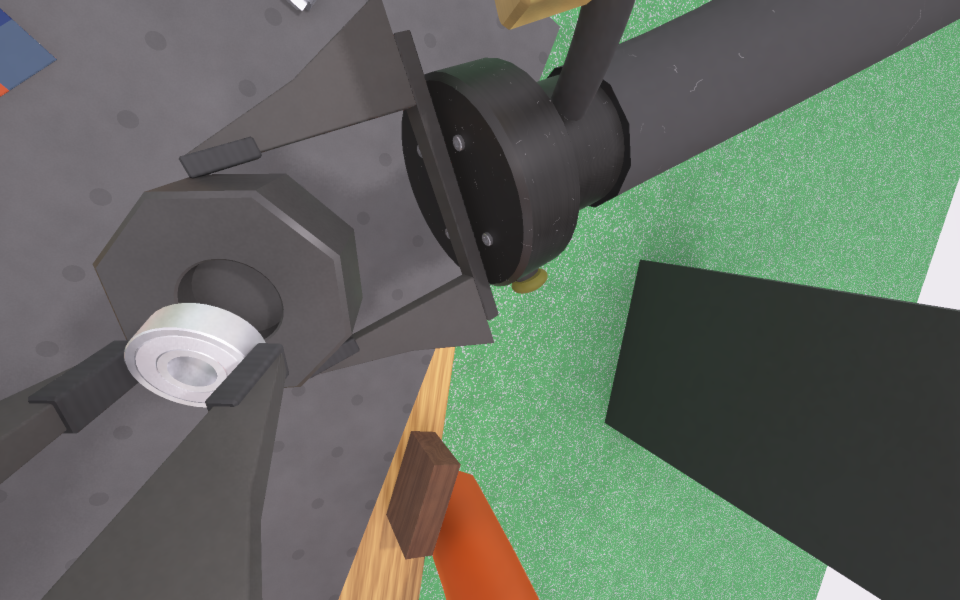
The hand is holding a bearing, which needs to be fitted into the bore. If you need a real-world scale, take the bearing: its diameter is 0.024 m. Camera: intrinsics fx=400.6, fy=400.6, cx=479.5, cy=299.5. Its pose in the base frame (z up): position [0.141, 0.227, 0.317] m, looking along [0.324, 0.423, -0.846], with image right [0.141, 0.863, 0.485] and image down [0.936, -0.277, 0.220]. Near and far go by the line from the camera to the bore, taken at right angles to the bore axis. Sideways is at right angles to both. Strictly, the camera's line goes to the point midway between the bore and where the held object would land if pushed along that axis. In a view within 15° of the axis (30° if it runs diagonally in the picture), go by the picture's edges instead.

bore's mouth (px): (230, 305)
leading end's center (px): (209, 345)
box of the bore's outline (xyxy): [176, 261, 281, 346]
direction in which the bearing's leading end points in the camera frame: [-0.08, -0.62, 0.78]
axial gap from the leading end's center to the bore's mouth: 18.5 mm
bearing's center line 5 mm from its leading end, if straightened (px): (198, 358)
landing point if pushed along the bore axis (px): (242, 307)
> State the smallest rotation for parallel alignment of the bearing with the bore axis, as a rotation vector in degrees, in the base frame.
[-4, -11, -4]
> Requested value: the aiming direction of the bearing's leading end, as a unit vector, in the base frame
[-0.34, 0.43, -0.84]
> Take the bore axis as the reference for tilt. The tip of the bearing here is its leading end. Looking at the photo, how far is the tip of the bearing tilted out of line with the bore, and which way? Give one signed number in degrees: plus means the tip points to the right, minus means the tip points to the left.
-6.7°
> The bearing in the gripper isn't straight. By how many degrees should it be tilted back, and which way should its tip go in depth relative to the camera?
10.2°, tip away from the camera
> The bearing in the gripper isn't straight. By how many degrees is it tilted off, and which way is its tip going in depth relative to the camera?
10.2°, tip toward the camera
